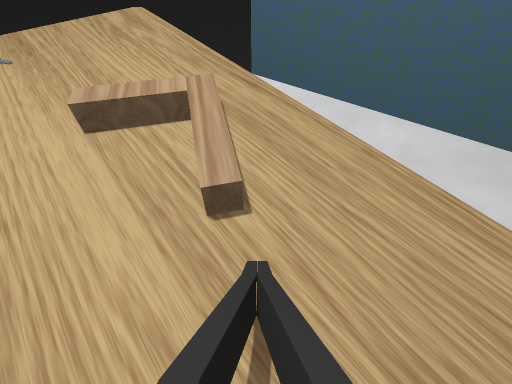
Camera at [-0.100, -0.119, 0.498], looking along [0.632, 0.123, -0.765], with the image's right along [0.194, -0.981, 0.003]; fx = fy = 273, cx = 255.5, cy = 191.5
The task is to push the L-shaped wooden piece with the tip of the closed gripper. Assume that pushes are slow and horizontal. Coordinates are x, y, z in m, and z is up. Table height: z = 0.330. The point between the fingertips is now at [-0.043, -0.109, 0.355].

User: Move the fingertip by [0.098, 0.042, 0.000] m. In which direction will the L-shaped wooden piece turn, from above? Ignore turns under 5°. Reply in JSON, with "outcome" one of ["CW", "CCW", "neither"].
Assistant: {"outcome": "CCW"}
